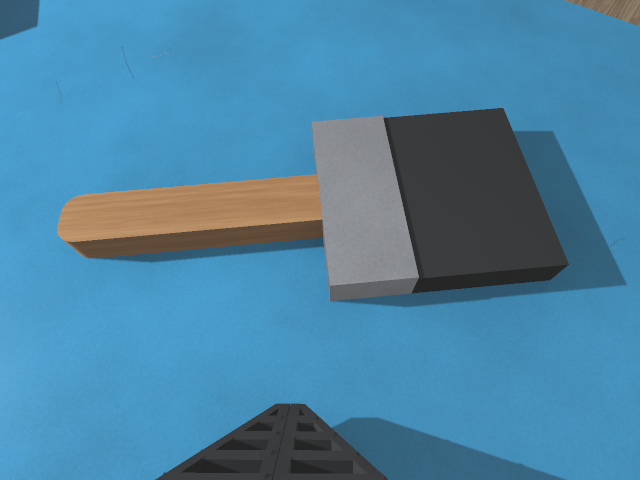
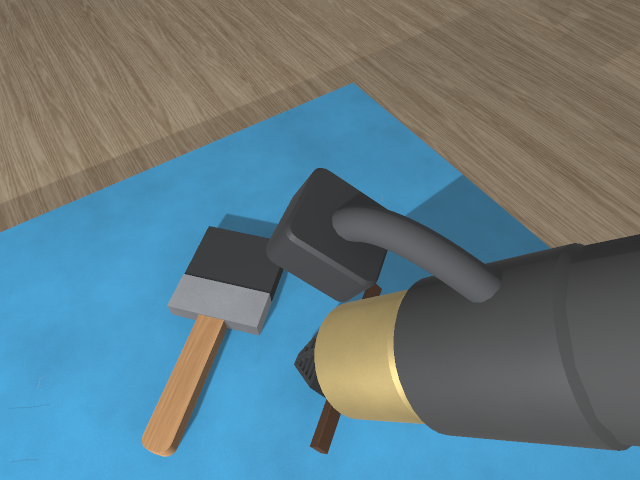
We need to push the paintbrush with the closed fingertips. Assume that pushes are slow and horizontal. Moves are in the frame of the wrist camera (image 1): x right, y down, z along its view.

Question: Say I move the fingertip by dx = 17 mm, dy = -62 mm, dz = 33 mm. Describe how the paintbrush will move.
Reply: It slides along with almost no turn.

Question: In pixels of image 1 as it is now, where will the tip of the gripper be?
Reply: [347, 194]
